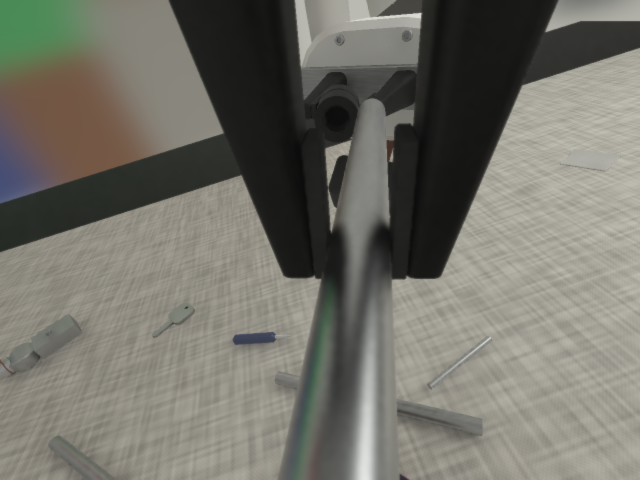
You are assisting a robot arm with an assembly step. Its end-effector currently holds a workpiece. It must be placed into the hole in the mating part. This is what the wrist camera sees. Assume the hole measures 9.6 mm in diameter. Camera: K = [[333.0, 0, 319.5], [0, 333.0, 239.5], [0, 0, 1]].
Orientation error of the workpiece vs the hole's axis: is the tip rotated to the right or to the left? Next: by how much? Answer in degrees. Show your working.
Tip at [371, 113]
50 mm back along its center line: [366, 173]
If it were straight, that would be at [378, 172]
The difference has a component of 12.4 px to the left
At about 4.62 px/mm, that's 12.4 / 4.62 = 2.7 mm
Its back end leans asin(2.7 / 50) = 3° that way, so its tip points to the right
=> Right, 3°

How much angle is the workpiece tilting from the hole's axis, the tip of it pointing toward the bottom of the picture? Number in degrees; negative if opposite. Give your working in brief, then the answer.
Tip at [371, 113]
50 mm back along its center line: [366, 173]
If it were straight, that would be at [378, 172]
The difference has a component of 1.2 px toward the bottom of the picture
At about 4.3 px/mm, that's 1.2 / 4.3 = 0.3 mm
Its back end leans asin(0.3 / 50) = 0° that way
=> 0

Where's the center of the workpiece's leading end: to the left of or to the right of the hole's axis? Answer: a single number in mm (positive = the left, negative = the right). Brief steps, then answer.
Tip at [371, 113], hole at [336, 120]
Gap along the axis ≈ 10.4 mm
Pushed straight in, it lands at [370, 105]
Its miss has a component of 32.9 px to the right
Scale that way ≈ 2.7 px/mm
Offset = 32.9 / 2.7 = 12.2 mm
=> -12.2

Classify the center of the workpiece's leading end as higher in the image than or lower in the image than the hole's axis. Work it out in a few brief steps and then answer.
Tip at [371, 113], hole at [336, 120]
Gap along the axis ≈ 10.4 mm
Pushed straight in, it lands at [370, 105]
Its miss has a component of 15.2 px toward the top of the picture
Scale that way ≈ 2.8 px/mm
Offset = 15.2 / 2.8 = 5.4 mm
=> Higher
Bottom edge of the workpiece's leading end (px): [370, 126]
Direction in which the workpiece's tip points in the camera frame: [0.15, -0.57, 0.81]
